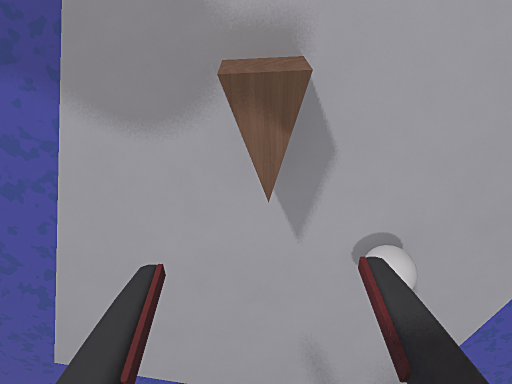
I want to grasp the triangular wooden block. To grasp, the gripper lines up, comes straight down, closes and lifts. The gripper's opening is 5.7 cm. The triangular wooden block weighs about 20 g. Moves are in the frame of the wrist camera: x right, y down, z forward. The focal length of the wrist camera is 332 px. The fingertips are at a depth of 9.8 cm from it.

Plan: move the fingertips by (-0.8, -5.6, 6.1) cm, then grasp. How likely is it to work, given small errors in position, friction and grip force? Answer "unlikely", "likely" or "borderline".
likely
